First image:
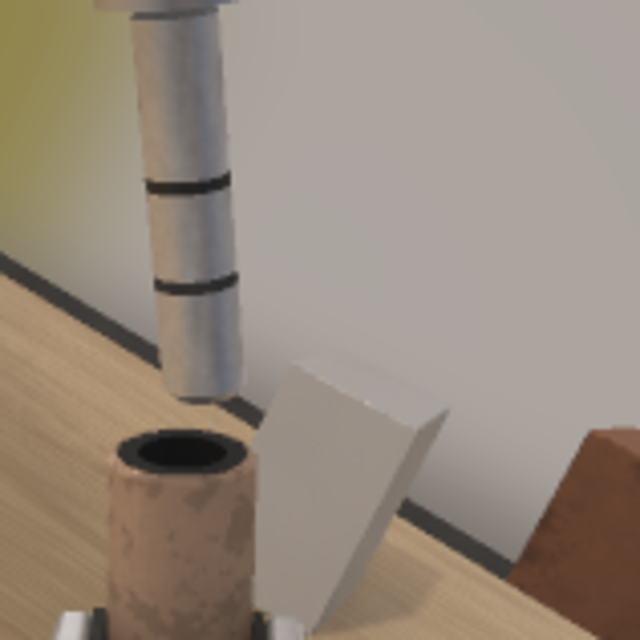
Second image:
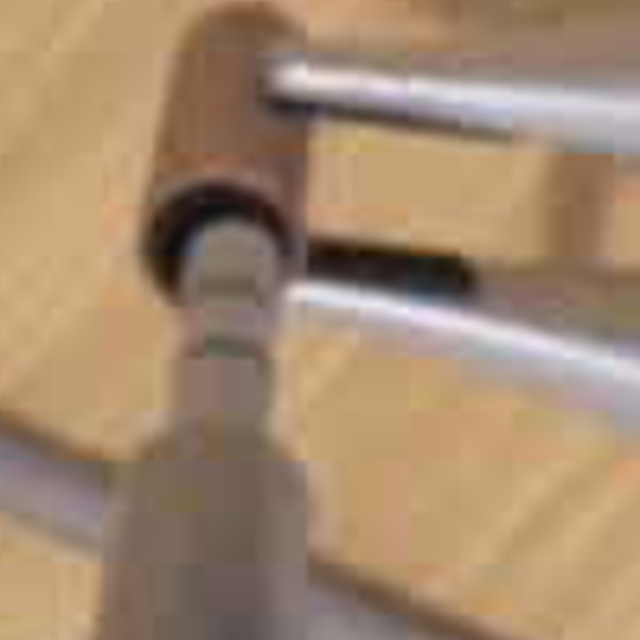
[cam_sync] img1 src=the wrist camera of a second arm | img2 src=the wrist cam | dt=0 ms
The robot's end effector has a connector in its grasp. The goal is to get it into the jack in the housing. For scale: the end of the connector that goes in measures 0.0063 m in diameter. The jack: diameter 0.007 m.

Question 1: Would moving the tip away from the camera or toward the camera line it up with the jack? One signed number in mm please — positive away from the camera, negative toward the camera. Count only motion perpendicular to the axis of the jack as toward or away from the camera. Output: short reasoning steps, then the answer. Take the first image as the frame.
The first image: tip at (205, 394), jack at (182, 452)
The second image: tip at (234, 257), jack at (219, 248)
Let g be the gap along the axis, d the offset away from the first image's camera, and s the offset to the right in the first image
s ≈ 1.7 mm
In the first image it looks 4.5 mm out along the axis: 0.93 g + 0.36 d = 4.5
In the second image it looks 1.0 mm across the axis (right is positive): -1.0 d + 0.04 s = 1.0
Solving: g = 5.2 mm, d = -0.9 mm
So: 0.9

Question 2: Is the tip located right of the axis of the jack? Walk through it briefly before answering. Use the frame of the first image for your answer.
Tip at (205, 394), jack at (182, 452)
Gap along the axis ≈ 5.2 mm
Pushed straight in, it lands at (204, 457)
Its miss has a component of 21.9 px right
Scale that way ≈ 12.74 px/mm
Offset = 21.9 / 12.74 = 1.7 mm
So: yes

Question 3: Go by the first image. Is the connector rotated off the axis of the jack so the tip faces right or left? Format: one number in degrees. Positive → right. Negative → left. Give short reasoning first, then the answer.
Tip at (205, 394)
20 mm back along its center line: (184, 138)
If it were straight, that would be at (209, 137)
The difference has a component of 24.8 px left
At about 13.67 px/mm, that's 24.8 / 13.67 = 1.8 mm
Its back end leans asin(1.8 / 20) = 5° that way, so its tip points right
So: 5
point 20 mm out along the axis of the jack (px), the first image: (185, 203)
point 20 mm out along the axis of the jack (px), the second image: (203, 372)
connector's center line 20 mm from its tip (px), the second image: (220, 413)
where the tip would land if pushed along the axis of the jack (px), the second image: (237, 228)
